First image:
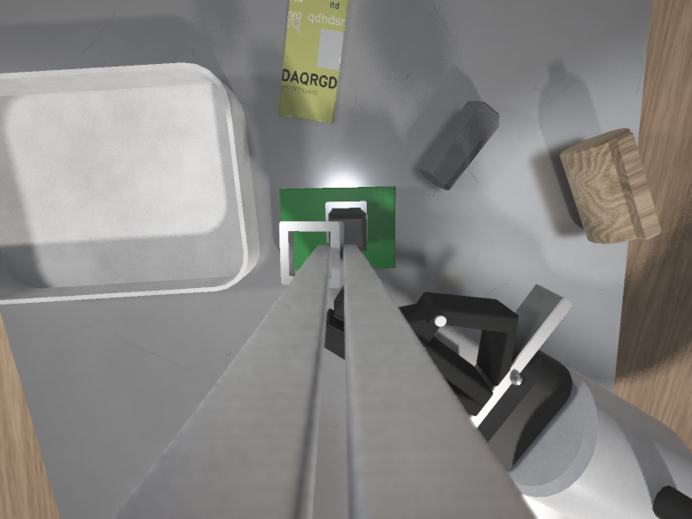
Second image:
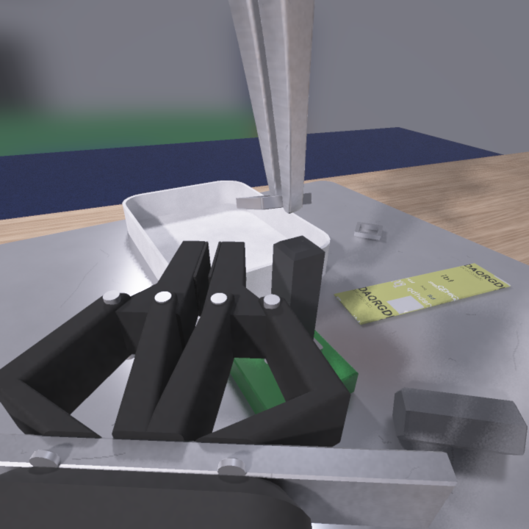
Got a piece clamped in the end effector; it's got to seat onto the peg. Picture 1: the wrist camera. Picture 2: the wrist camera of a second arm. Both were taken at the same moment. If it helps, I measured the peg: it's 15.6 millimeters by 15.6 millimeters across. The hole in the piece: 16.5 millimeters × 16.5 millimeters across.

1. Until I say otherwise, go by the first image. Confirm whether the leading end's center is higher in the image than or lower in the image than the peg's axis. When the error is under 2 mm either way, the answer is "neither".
Lower
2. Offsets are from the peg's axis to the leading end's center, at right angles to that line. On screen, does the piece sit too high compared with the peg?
No
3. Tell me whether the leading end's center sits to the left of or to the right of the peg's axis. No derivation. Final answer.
Left
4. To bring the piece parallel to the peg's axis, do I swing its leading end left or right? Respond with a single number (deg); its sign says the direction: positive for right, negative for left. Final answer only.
-20
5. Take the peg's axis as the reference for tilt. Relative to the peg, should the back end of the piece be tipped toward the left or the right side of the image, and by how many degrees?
Toward the right side, 20 degrees
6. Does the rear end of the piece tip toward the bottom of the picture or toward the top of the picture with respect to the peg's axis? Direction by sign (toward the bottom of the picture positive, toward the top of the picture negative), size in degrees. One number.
-4
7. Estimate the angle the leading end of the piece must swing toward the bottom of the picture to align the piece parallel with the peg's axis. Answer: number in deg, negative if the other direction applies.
-4
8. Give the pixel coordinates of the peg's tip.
[347, 233]
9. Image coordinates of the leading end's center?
[314, 253]
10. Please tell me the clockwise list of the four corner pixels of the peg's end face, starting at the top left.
[333, 219], [361, 218], [362, 247], [333, 248]
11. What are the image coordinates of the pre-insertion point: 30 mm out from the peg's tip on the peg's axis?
[349, 244]
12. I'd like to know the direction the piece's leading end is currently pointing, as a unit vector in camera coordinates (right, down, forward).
[0.32, -0.12, 0.94]
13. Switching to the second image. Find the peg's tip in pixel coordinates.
[299, 243]
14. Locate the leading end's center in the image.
[273, 206]
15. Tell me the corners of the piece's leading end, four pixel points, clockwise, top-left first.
[236, 208], [282, 203], [313, 204], [261, 210]
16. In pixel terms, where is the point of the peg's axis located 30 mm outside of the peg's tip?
[305, 172]
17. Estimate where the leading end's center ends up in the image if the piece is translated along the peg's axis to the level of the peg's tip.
[272, 234]
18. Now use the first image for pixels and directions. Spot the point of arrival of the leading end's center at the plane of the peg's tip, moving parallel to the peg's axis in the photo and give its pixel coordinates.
[317, 247]
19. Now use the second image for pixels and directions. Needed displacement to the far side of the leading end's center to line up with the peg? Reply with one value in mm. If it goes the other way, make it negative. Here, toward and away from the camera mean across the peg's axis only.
-7.4
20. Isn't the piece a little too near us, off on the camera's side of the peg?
No
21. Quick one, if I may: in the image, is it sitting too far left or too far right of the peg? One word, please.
left
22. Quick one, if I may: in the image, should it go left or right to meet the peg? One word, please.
right
